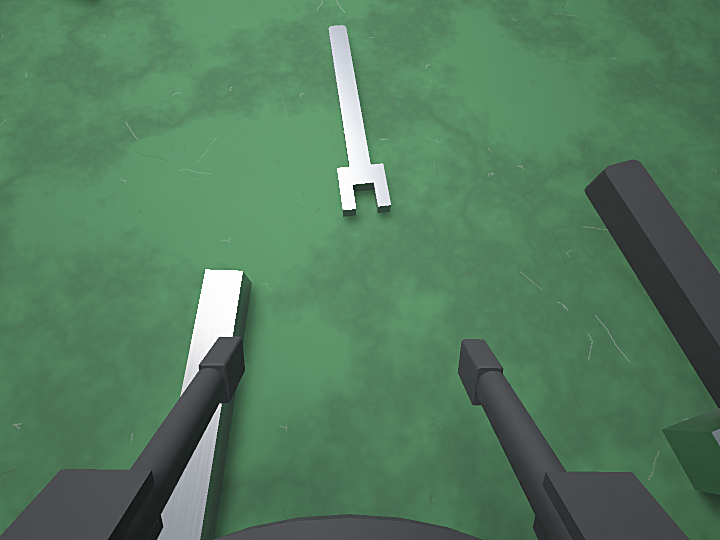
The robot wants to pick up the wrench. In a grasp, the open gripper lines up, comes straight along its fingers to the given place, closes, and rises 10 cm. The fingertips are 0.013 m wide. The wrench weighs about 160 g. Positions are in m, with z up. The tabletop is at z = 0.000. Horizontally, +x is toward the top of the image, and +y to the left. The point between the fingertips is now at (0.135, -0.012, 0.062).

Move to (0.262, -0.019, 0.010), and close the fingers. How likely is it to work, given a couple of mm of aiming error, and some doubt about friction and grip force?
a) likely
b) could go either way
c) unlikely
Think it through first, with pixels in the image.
Open fingertips: (299, 166) and (427, 169)
Their height above the table: 0.010 m
Way in: clear.
The fingers overlap it by 0.003 m from their tips.
Width at the pads: 0.030 m
Once gripped, the pads press on it about 10° from head-on.
Weight: about 160 g
Center of mass: (351, 118)
The pads can hold that.
Answer: a
